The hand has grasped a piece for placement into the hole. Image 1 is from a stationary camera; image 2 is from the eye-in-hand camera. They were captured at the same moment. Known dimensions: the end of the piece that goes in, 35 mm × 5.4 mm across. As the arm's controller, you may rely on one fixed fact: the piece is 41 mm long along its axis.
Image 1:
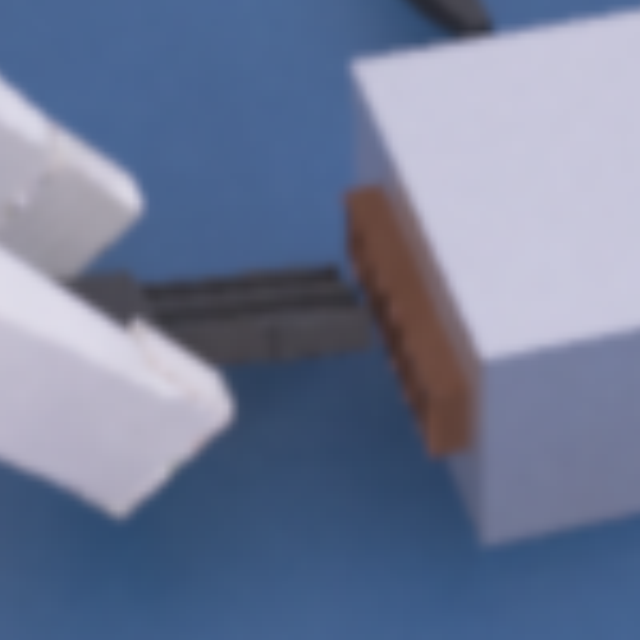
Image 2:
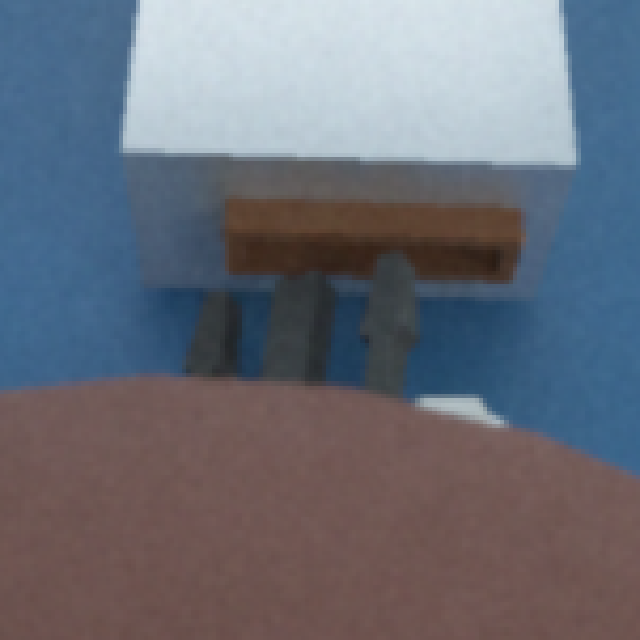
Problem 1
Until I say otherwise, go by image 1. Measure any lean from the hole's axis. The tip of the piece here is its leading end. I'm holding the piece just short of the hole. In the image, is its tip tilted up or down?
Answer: Down
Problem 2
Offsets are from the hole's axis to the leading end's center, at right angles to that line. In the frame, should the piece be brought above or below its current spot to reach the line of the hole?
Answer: Below
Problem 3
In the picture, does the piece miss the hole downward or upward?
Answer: It misses upward in the picture.
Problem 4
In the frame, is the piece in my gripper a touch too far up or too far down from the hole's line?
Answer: up
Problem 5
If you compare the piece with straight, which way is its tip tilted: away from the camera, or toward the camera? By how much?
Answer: Toward the camera, 3 degrees
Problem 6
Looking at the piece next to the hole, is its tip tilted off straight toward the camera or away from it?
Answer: Its tip is tilted off toward the camera.
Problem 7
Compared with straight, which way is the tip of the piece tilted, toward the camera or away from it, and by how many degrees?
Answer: Toward the camera, 3°
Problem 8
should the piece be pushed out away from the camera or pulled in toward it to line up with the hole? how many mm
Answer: pulled in toward the camera, 9.4 mm
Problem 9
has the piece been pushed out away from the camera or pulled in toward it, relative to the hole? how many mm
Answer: pushed out away from the camera, 9.4 mm
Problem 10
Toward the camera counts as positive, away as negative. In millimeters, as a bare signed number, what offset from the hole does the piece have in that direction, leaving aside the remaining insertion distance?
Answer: -9.4
